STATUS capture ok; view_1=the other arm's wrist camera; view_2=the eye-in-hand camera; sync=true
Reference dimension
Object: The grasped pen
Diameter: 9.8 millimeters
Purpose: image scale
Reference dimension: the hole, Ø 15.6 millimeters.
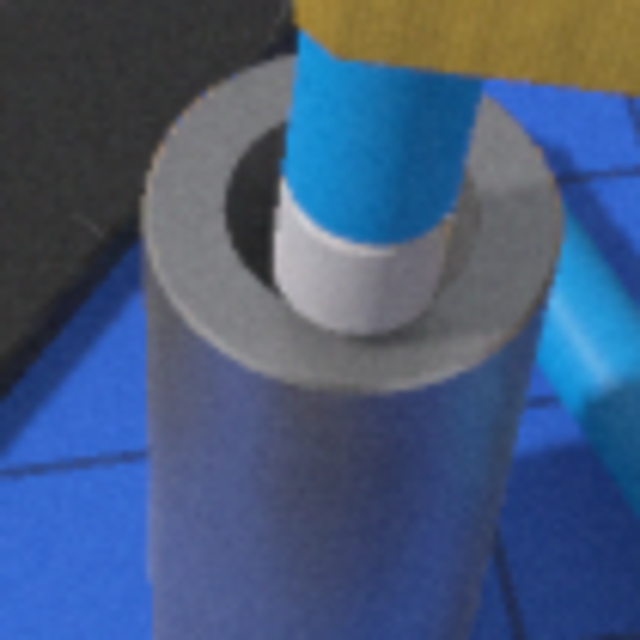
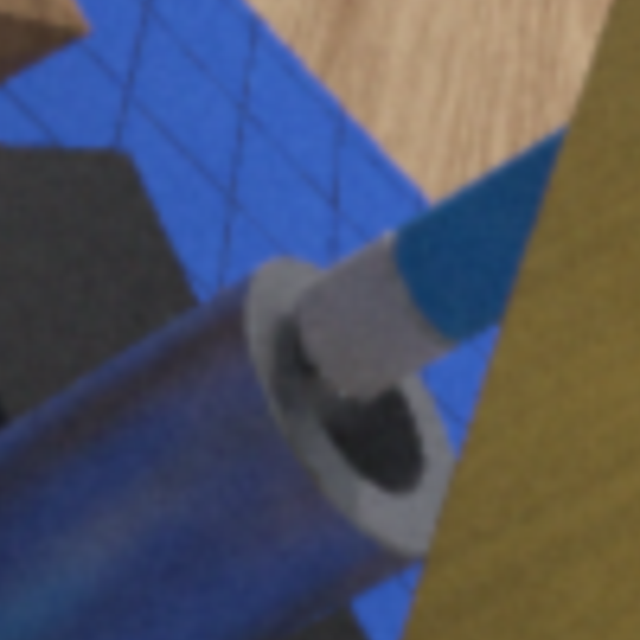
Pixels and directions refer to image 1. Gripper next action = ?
Tilt the grasped pen's back end 2° left, pivoting on its leading end. Shift the grasped pen 5 mm away from the camera. Then push it straight in.
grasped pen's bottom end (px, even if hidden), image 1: (355, 271)
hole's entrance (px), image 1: (352, 209)
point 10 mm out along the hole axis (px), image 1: (363, 108)
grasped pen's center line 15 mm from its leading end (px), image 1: (382, 118)
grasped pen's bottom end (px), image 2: (328, 345)
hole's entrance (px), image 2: (360, 403)
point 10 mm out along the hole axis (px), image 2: (466, 341)
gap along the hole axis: 1 mm
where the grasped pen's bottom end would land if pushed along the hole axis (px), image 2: (316, 353)
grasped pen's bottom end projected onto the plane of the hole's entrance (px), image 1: (353, 282)
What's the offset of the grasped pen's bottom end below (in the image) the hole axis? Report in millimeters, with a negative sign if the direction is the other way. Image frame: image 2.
-5
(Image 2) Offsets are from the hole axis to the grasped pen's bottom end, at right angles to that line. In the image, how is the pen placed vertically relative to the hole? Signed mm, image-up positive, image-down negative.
+5 mm
